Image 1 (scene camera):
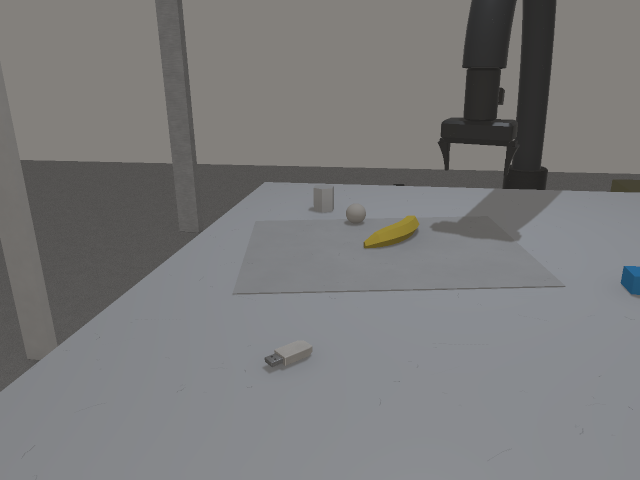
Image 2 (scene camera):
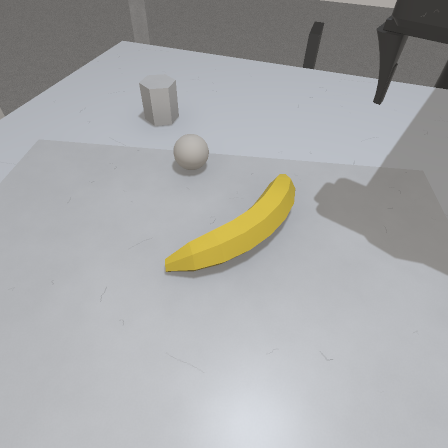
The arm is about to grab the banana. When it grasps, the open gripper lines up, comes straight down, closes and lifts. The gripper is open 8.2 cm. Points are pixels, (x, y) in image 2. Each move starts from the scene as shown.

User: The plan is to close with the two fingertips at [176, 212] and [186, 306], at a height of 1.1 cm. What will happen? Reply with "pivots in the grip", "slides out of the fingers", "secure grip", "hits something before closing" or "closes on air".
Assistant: slides out of the fingers

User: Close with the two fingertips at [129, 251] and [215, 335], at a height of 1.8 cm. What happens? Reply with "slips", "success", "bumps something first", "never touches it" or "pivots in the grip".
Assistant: never touches it
